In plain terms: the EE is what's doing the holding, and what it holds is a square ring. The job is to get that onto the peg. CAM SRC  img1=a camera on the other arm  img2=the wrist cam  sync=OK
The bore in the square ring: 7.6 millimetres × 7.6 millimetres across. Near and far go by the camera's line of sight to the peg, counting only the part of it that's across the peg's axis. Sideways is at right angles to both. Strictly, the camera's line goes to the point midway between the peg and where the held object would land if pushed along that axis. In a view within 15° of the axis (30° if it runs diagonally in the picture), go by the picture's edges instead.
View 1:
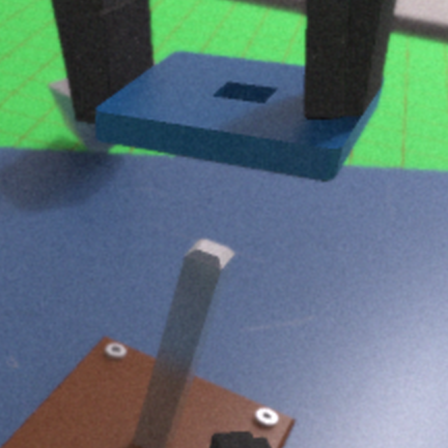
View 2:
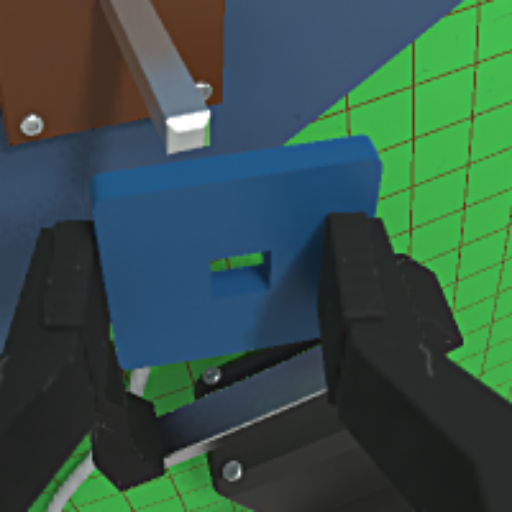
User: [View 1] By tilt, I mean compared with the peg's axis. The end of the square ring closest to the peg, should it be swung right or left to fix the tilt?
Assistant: It should be swung left.
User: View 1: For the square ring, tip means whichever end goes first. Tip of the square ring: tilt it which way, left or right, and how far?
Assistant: 8° to the left
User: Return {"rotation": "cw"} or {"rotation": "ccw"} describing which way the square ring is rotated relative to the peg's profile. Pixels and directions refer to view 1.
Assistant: {"rotation": "ccw"}
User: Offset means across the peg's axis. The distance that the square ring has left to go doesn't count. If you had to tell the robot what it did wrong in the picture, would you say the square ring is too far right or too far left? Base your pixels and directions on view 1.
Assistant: I'd say it's too far left.
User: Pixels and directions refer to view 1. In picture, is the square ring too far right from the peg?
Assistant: No
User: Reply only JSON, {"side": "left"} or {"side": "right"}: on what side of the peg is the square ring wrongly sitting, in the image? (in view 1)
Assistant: {"side": "left"}
